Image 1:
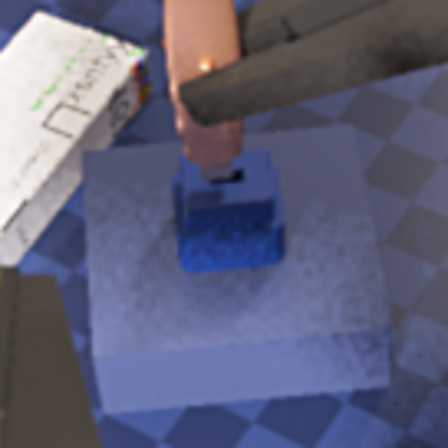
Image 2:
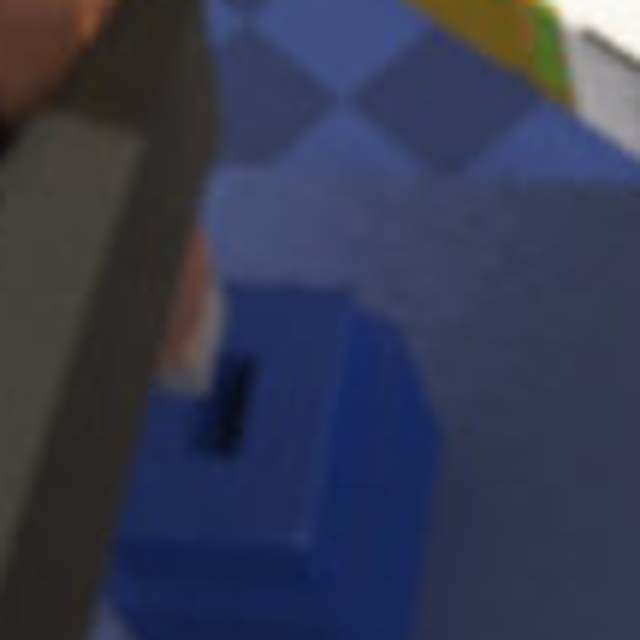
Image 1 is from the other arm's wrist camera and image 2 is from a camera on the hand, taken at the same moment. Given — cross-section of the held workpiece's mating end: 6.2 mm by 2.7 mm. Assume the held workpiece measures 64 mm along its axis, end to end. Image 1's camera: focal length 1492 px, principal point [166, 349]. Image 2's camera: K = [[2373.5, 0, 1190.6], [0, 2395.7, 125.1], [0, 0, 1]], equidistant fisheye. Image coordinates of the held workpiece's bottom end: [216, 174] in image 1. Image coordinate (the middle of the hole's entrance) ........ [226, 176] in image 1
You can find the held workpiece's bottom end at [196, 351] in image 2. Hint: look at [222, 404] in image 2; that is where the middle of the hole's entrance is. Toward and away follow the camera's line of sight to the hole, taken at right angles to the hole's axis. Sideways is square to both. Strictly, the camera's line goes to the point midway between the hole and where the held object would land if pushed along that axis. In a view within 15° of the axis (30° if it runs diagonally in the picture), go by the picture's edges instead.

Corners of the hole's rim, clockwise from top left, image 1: [208, 172], [243, 168], [245, 181], [209, 185]
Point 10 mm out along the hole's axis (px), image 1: [224, 141]
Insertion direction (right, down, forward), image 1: [0.07, 0.58, 0.81]
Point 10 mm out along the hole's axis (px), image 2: [175, 313]
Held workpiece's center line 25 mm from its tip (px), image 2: [74, 80]
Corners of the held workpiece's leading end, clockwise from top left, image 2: [186, 306], [227, 308], [206, 397], [164, 395]
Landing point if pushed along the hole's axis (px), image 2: [207, 374]
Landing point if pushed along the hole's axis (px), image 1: [216, 183]
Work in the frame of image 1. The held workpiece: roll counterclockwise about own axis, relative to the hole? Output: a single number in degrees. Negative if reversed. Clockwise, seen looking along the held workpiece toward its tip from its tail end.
0
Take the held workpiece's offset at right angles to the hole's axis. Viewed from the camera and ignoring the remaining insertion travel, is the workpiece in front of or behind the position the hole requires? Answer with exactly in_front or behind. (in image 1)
in_front
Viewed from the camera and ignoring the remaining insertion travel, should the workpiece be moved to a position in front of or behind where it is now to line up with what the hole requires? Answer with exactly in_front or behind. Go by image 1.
behind
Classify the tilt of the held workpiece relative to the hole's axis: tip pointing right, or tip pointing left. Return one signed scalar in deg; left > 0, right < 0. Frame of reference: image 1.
-2
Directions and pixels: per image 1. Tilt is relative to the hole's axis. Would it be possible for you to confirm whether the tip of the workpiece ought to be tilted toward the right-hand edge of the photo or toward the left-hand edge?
It ought to be tilted toward the left-hand edge.
